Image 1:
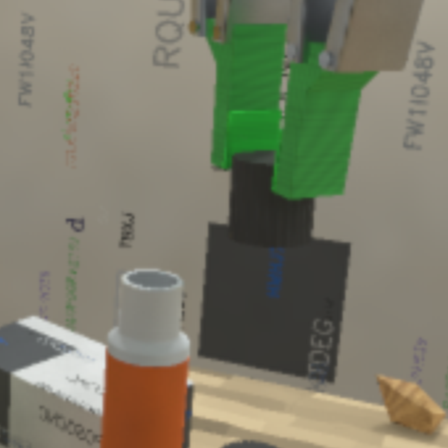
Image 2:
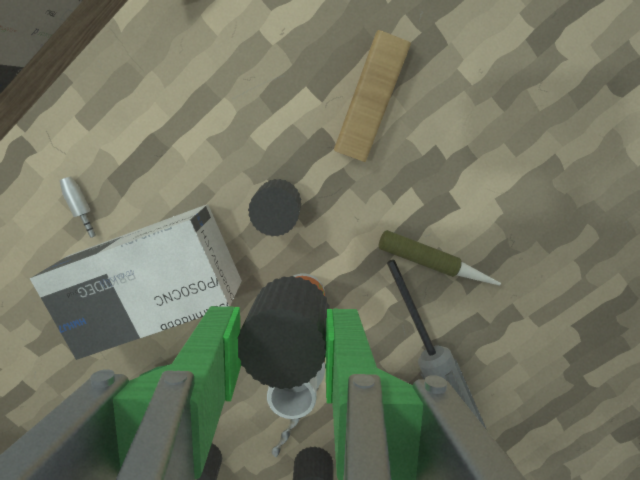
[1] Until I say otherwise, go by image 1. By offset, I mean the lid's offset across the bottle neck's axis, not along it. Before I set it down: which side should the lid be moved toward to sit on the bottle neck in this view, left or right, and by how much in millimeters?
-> Left, 34.5 millimeters
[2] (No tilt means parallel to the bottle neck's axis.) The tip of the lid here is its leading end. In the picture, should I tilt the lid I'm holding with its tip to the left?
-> Yes
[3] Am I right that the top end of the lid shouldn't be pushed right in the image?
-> No
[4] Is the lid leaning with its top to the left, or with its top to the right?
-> Top to the left
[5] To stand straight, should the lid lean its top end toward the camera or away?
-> toward
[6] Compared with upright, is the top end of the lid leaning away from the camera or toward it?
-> away
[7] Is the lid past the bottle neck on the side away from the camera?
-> Yes
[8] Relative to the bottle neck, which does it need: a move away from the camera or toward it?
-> toward
